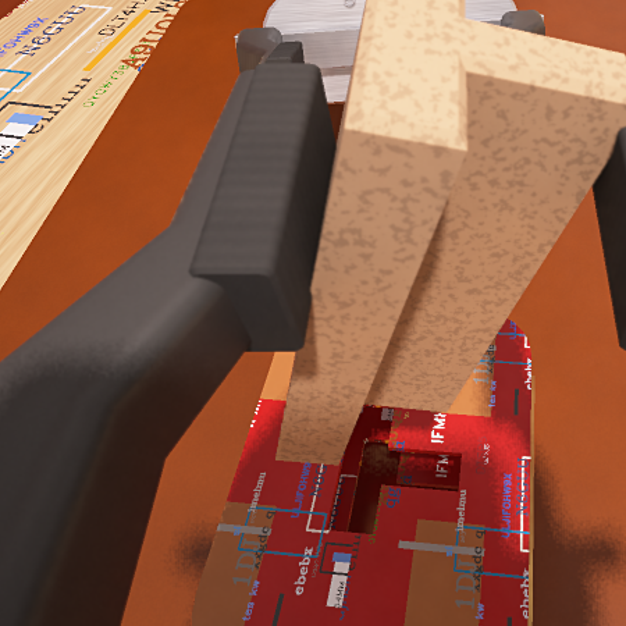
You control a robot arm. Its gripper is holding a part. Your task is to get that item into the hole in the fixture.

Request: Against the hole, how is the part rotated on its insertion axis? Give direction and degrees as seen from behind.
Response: Anticlockwise 6°
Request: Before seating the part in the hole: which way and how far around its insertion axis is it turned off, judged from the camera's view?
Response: counterclockwise 6°
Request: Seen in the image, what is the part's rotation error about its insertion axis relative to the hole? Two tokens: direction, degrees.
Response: anticlockwise 6
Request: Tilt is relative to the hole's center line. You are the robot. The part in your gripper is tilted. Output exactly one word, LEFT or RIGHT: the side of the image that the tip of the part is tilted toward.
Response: LEFT
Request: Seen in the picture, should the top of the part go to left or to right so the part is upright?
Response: left
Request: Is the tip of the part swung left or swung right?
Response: It's swung left.
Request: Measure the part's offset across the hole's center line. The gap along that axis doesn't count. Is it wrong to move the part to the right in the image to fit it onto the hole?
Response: No
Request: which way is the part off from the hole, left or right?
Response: left
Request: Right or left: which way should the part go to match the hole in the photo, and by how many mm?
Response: Right, 2 mm
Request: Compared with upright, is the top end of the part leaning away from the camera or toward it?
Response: toward
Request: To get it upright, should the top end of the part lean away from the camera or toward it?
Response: away
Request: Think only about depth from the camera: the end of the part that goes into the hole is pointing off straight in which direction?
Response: Away from the camera
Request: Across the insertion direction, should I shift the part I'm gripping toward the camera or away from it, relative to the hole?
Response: I should shift it away from the camera.
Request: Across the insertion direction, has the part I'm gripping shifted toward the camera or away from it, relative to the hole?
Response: It has shifted toward the camera.
